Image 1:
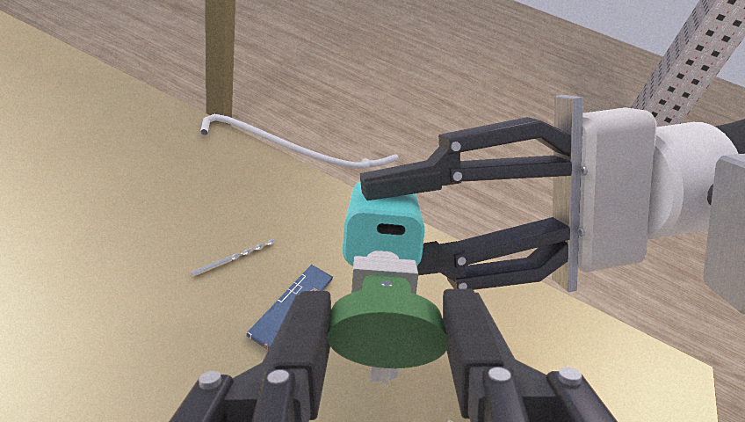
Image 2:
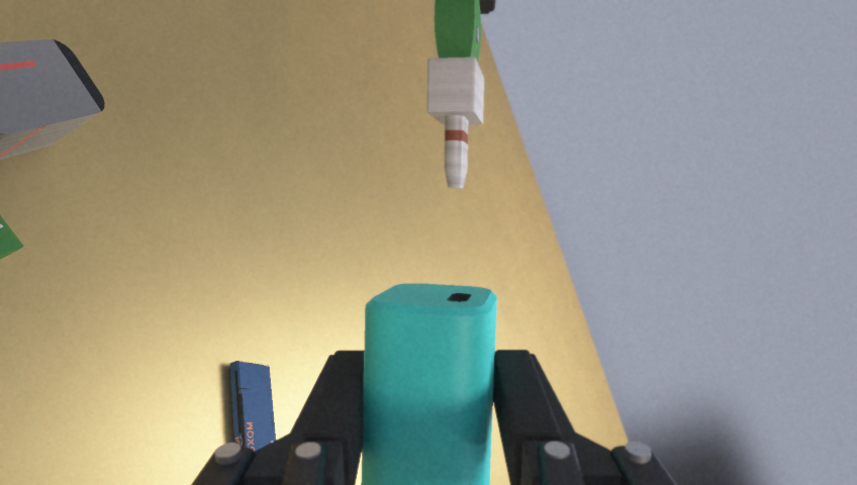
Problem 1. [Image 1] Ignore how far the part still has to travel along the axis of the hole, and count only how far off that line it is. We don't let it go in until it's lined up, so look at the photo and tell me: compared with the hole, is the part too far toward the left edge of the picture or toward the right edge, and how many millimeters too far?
Toward the left edge, 4.0 mm
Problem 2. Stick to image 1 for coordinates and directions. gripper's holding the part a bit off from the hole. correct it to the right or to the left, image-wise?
to the right
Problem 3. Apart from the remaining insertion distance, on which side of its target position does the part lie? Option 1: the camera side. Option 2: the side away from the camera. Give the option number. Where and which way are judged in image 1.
2
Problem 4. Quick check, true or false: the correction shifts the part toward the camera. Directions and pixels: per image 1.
True
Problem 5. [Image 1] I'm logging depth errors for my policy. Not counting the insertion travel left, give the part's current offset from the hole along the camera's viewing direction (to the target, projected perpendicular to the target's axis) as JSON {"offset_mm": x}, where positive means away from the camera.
{"offset_mm": 1.9}
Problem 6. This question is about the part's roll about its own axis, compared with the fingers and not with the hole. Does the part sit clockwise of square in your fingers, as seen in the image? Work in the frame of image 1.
Yes
